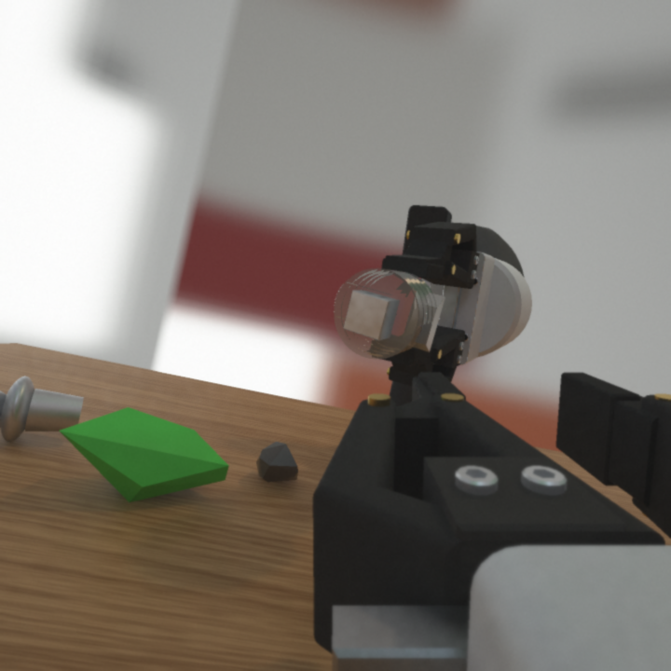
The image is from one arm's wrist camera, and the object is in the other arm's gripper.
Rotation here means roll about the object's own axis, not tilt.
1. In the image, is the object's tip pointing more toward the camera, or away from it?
toward

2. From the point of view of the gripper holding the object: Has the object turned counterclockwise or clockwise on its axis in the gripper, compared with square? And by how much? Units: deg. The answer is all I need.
counterclockwise, 7 deg

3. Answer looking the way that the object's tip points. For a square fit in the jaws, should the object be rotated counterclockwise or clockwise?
clockwise

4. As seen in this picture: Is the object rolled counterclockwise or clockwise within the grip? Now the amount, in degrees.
clockwise, 7 deg

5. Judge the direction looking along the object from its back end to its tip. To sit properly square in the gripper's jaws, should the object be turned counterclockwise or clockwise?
clockwise
